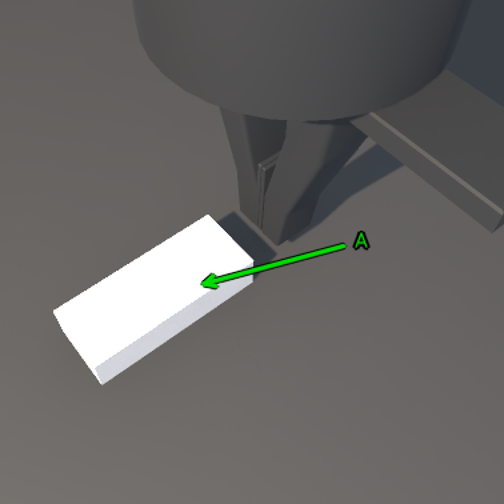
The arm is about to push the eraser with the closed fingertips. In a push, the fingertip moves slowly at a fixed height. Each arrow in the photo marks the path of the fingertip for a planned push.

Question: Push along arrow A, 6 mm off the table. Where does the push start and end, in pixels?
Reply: From (343, 246) to (204, 283)

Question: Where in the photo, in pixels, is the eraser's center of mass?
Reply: (157, 296)

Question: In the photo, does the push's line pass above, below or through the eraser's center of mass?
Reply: Through it

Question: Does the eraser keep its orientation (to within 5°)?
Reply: Yes
